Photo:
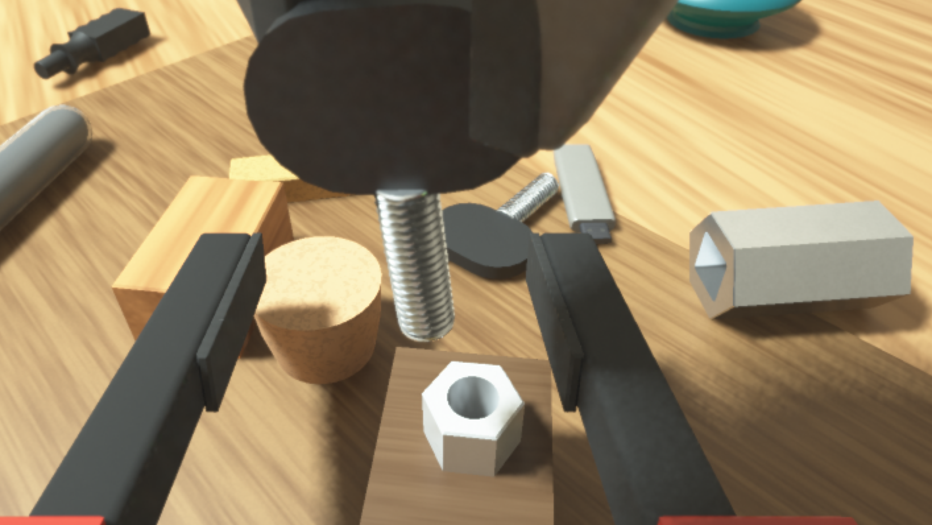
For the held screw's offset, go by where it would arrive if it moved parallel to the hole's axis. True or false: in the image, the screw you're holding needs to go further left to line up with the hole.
False
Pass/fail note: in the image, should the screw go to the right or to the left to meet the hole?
To the right
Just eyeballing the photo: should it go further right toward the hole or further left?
It should go further right.
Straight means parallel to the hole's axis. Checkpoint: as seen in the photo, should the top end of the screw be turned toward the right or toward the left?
right
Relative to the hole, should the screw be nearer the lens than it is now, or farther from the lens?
Farther
